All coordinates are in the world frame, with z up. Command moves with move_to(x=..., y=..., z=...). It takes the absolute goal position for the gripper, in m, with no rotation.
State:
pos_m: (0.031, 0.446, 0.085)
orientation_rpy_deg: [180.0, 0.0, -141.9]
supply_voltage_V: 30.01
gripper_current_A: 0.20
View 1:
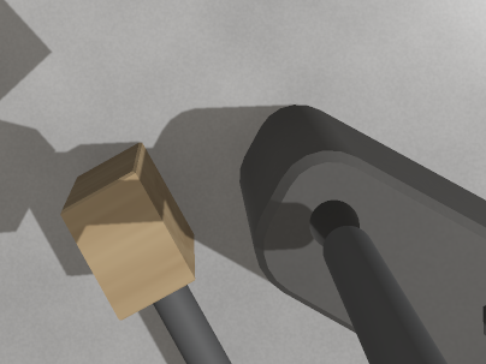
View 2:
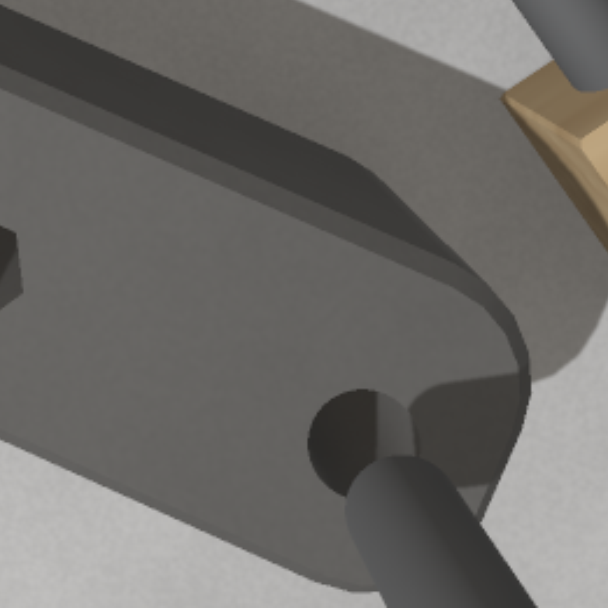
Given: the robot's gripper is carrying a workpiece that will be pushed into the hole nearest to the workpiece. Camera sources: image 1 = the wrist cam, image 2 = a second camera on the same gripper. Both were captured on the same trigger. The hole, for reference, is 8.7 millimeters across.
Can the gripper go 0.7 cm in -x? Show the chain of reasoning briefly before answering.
Now at (0.031, 0.446, 0.085)
Move by (-0.007, 0.000, 0.000)
x: 0.031 - 0.007 = 0.024
y: 0.446 + 0.000 = 0.446
z: 0.085 + 0.000 = 0.085
Final answer: move_to(x=0.024, y=0.446, z=0.085)
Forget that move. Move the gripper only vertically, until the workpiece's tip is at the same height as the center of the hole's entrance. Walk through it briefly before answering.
Now at (0.031, 0.446, 0.085)
Move by (0.000, 0.000, -0.008)
x: 0.031 + 0.000 = 0.031
y: 0.446 + 0.000 = 0.446
z: 0.085 - 0.008 = 0.077
Final answer: move_to(x=0.031, y=0.446, z=0.077)
